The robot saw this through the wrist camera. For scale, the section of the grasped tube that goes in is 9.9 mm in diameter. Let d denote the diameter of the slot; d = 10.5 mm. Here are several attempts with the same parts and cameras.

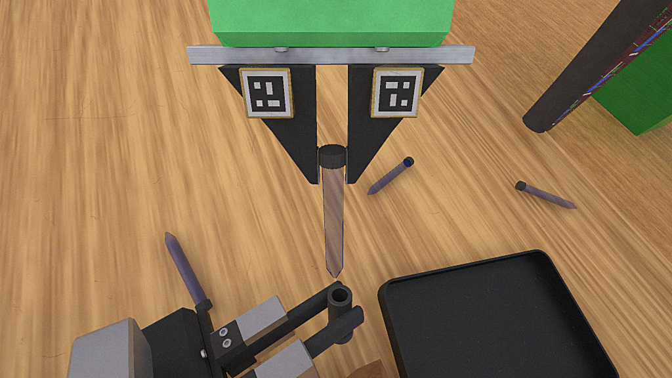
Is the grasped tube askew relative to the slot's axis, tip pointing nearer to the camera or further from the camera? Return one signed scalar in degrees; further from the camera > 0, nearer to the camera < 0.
-1
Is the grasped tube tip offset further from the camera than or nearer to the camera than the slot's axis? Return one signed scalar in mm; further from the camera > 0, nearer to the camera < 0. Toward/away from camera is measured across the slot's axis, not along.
-4.7
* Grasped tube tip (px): (334, 276)

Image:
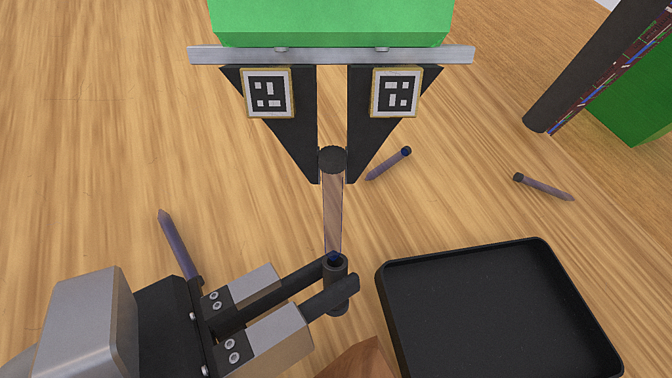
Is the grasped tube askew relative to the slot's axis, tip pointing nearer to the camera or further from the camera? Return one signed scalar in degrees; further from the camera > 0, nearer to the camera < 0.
13
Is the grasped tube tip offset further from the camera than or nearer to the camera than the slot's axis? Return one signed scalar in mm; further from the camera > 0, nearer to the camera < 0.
-0.7
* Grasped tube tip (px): (332, 259)

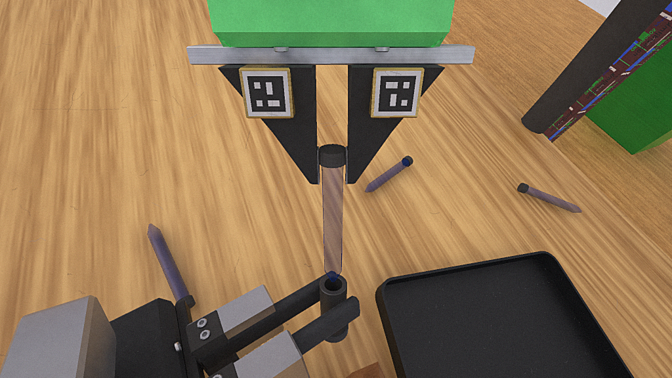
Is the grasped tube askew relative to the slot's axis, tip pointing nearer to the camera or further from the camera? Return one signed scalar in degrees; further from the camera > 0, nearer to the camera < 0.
0
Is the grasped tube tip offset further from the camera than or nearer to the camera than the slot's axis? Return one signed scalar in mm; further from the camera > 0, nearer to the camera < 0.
-0.2
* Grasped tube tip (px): (333, 280)
